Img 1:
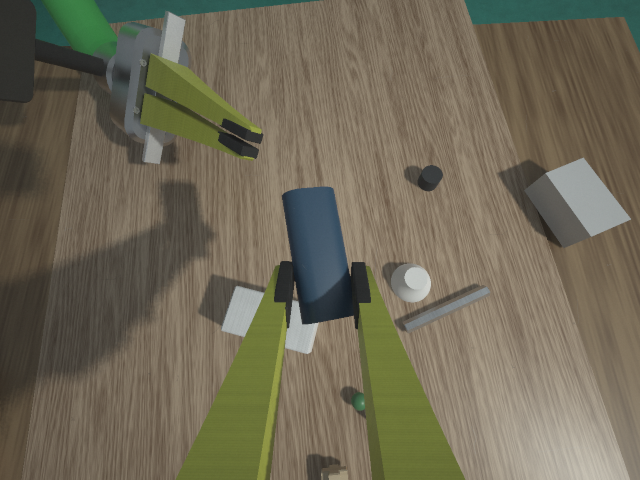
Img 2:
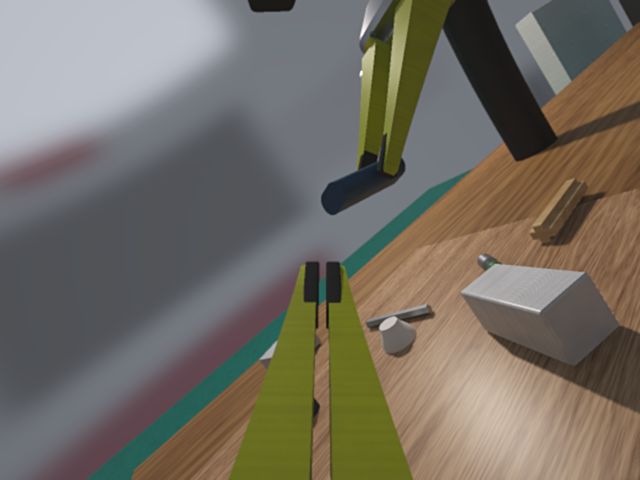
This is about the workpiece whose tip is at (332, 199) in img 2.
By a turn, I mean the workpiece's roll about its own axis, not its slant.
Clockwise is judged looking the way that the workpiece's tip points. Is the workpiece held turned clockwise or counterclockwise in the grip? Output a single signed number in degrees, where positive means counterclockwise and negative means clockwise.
-14
